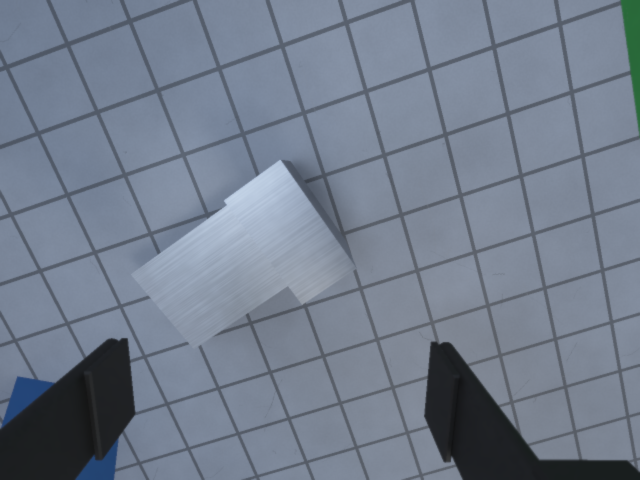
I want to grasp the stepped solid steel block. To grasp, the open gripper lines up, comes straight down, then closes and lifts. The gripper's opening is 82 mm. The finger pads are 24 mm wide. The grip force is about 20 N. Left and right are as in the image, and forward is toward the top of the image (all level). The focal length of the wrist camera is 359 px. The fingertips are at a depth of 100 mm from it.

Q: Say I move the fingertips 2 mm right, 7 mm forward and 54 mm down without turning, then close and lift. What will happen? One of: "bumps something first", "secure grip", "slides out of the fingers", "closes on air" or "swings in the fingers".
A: slides out of the fingers

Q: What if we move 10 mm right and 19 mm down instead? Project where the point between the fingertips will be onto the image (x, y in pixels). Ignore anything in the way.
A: (315, 343)

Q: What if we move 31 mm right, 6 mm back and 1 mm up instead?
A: (390, 397)

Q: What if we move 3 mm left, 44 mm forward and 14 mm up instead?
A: (255, 231)
